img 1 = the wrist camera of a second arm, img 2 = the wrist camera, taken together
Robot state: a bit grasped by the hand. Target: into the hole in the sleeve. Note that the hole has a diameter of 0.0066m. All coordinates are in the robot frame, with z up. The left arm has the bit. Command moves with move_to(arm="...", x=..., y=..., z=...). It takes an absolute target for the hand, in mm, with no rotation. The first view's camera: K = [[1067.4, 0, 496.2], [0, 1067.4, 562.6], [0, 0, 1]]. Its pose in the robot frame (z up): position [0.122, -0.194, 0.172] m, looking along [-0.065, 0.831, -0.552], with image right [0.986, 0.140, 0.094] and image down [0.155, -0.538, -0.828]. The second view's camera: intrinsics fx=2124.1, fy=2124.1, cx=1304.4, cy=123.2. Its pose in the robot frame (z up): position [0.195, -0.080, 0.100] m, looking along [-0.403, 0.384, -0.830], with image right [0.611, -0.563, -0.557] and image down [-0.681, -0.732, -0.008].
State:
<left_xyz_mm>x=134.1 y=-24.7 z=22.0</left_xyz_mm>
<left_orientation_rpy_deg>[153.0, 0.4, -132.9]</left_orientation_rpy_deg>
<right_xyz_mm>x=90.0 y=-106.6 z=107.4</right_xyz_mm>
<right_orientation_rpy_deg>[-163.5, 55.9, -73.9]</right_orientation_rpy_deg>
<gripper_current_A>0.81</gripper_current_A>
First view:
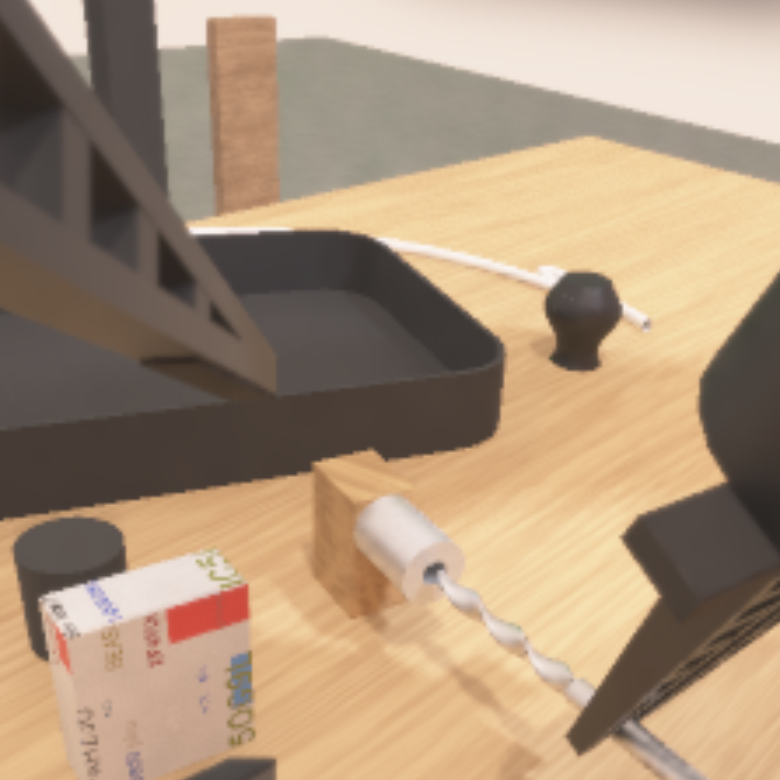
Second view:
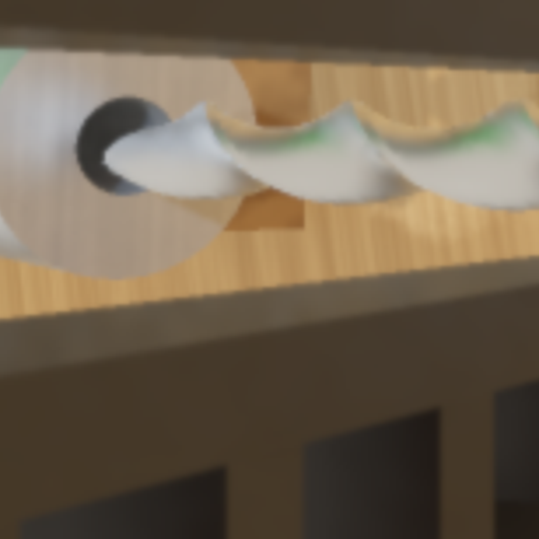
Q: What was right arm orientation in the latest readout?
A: [-163.5, 55.9, -73.9]
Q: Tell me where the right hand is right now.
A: x=90.0 y=-106.6 z=107.4
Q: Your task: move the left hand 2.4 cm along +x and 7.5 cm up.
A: move_to(arm="left", x=158.1, y=-24.7, z=97.0)
